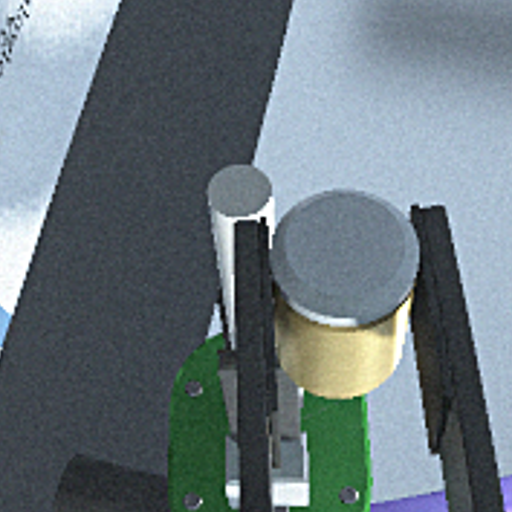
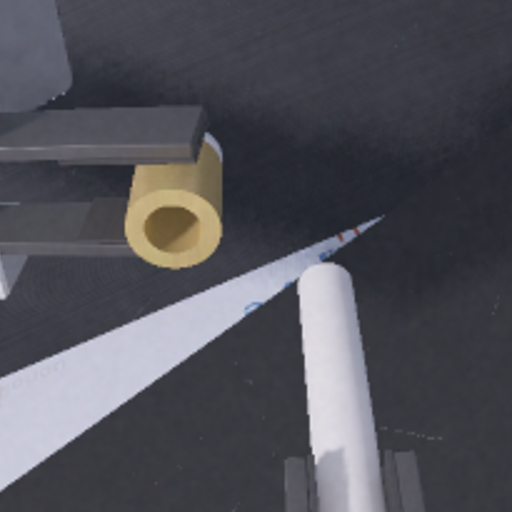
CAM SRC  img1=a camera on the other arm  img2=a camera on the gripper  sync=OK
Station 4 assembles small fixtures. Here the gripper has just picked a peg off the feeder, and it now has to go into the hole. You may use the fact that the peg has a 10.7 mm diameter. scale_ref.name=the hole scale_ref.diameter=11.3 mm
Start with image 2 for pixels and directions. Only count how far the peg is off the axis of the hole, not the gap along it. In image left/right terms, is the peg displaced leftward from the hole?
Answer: No

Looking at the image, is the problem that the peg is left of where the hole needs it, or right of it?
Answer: It's right of it.

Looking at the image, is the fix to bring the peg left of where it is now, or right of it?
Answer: The fix is to bring it left.

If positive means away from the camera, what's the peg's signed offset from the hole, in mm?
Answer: +13 mm
